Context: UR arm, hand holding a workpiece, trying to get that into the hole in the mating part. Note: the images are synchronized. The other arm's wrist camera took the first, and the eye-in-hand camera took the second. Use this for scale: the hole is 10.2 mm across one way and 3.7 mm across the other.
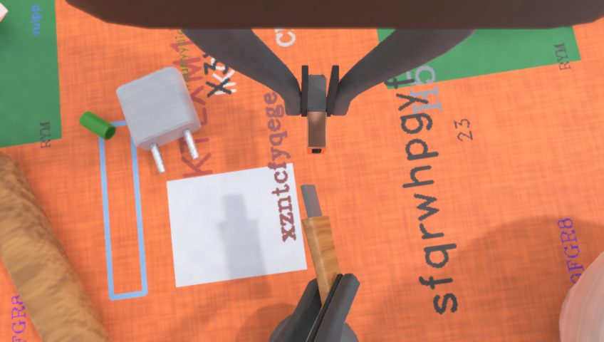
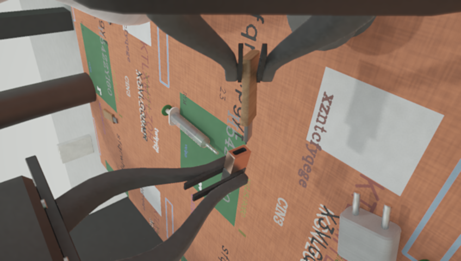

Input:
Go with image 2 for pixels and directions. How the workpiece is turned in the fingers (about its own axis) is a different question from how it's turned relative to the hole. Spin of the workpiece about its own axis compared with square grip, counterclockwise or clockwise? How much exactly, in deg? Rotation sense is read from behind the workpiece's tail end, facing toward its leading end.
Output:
Clockwise, 21°
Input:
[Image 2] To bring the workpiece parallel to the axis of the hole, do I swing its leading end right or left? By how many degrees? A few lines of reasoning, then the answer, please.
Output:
Leading end at x=247, y=138
50 mm back along its center line: x=250, y=57
If it were straight, that would be at x=269, y=65
The difference has a component of 19.9 px left
At about 1.96 px/mm, that's 19.9 / 1.96 = 10.2 mm
Its tail end leans asin(10.2 / 50) = 12° that way, so its leading end points right
Final answer: Left, 12°
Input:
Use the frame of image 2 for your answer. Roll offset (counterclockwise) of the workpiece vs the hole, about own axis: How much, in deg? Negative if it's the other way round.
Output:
+29
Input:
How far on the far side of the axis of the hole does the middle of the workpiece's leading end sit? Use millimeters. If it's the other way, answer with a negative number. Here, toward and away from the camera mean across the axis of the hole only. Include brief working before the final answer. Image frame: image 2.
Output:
Image 2: leading end at x=247, y=138, hole at x=239, y=151
Image 1: leading end at x=307, y=185, hole at x=316, y=151
Let g be the gap along the axis, d the offset away from image 2's camera, and s the offset to the right in image 2
s ≈ 2.8 mm
In image 2 it looks 8.7 mm out along the axis: 0.74 g + 0.67 d - 0.01 s = 8.7
In image 1 it looks 13.7 mm out along the axis: 0.98 g + 0.15 d + 0.11 s = 13.7
Solving: g = 14.0 mm, d = -2.5 mm
Final answer: -2.5
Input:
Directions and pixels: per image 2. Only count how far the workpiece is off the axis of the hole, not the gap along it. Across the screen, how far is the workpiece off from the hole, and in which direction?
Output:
2.8 mm to the right
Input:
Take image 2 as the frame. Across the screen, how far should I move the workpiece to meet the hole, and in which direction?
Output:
2.8 mm to the left
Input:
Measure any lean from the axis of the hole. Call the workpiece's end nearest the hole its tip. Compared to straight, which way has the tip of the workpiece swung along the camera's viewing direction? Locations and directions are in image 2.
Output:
Toward the camera
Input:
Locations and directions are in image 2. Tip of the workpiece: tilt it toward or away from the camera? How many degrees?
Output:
Away, 6°
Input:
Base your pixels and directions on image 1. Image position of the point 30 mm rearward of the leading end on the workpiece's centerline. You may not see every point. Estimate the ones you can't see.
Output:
x=325, y=259
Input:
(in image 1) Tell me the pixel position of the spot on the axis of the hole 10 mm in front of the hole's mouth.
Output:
x=316, y=175
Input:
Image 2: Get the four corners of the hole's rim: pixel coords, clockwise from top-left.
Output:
x=231, y=151, x=243, y=146, x=247, y=150, x=235, y=155
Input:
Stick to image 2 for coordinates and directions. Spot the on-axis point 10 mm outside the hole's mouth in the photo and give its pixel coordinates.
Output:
x=242, y=139
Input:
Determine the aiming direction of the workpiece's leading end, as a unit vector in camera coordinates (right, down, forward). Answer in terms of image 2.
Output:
[0.00, 0.86, 0.52]
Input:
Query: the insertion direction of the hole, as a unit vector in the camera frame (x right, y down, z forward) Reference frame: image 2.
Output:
[-0.18, 0.75, 0.63]
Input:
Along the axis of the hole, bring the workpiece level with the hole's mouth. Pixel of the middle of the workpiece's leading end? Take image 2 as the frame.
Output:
x=243, y=154
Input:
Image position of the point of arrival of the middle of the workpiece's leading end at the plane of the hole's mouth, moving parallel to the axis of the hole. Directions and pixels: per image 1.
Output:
x=307, y=151
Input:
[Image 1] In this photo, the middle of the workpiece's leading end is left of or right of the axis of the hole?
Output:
Left
